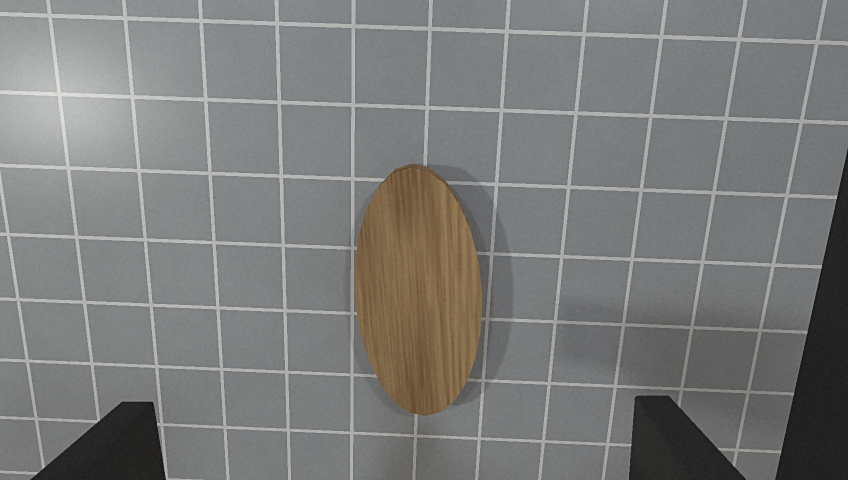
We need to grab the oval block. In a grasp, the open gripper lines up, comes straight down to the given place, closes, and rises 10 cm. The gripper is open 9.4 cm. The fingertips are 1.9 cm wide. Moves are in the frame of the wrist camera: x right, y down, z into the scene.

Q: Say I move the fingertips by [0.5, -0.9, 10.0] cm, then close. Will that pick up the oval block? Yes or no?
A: Yes

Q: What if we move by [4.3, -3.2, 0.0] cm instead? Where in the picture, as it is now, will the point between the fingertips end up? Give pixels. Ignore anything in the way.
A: [609, 279]

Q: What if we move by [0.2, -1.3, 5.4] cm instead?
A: [410, 330]
